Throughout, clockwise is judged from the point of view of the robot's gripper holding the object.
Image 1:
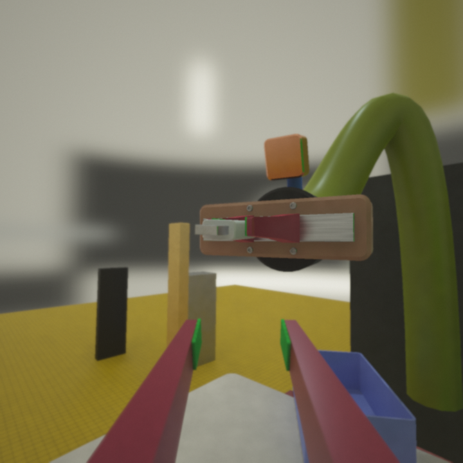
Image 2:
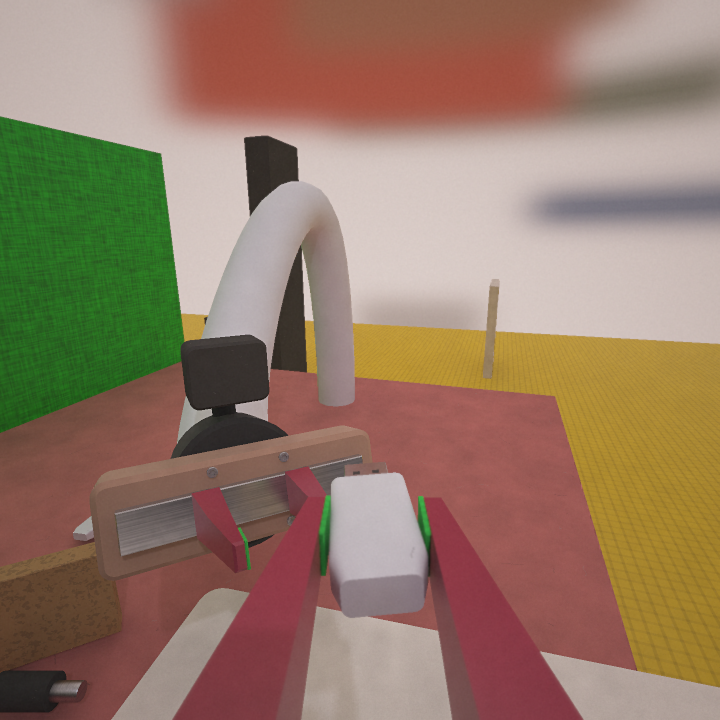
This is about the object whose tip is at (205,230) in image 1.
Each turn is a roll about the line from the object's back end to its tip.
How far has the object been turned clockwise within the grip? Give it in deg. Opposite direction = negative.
-3
